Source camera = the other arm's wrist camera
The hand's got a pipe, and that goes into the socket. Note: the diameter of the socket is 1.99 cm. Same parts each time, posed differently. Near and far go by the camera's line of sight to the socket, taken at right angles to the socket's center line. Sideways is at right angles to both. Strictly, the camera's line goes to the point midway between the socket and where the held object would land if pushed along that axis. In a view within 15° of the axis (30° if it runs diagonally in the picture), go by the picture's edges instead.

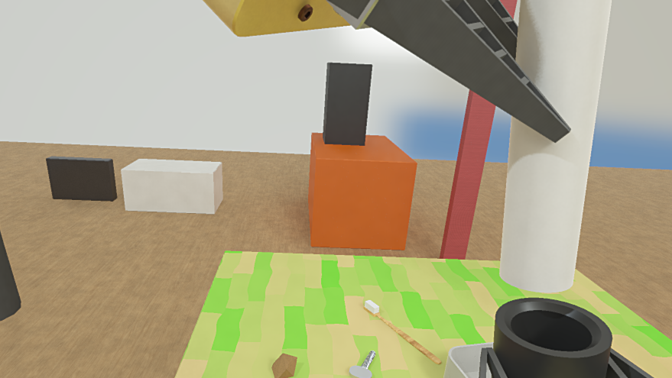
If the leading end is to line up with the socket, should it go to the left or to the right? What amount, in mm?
5 mm right
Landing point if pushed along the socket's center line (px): (532, 299)
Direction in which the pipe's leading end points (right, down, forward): [0.07, 0.95, 0.31]

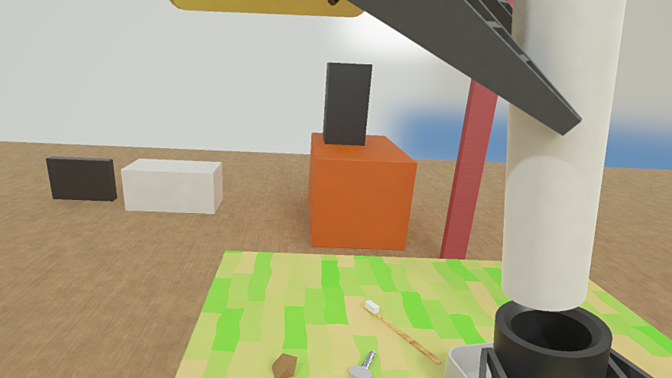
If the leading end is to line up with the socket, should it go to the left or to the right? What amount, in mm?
3 mm right
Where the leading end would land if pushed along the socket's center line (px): (537, 329)
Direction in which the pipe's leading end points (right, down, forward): [0.15, 0.91, 0.39]

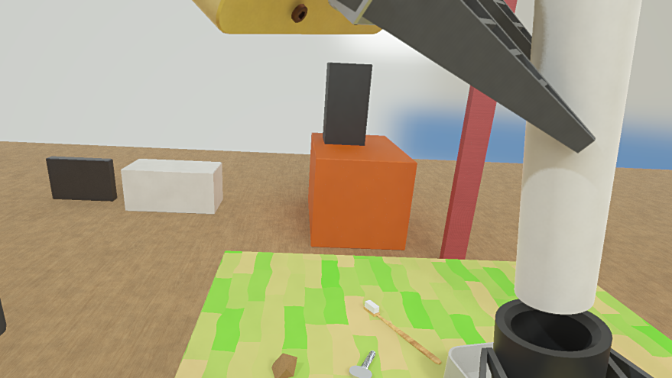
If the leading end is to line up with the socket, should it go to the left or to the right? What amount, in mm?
0 mm
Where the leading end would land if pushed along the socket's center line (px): (550, 314)
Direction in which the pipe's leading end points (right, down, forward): [0.13, 0.92, 0.38]

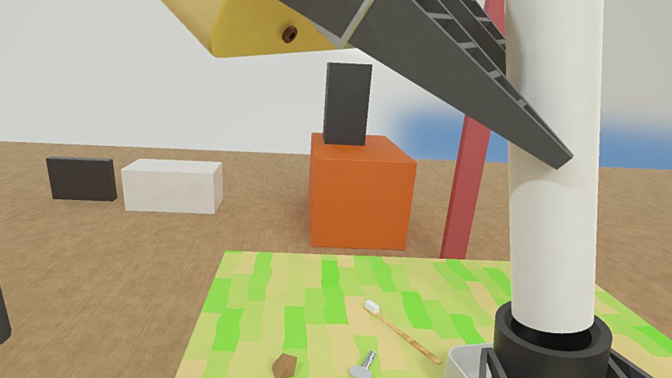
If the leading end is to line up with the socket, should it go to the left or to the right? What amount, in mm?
0 mm
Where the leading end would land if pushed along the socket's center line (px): (549, 324)
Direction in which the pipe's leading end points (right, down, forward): [0.14, 0.96, 0.25]

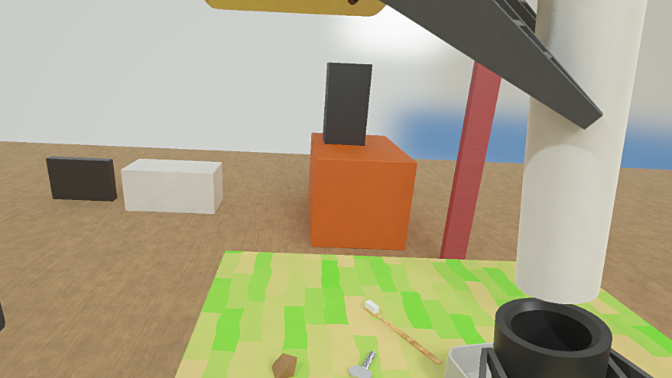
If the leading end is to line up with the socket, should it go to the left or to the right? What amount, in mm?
0 mm
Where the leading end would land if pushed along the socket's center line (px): (550, 324)
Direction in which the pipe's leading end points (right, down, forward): [0.11, 0.93, 0.35]
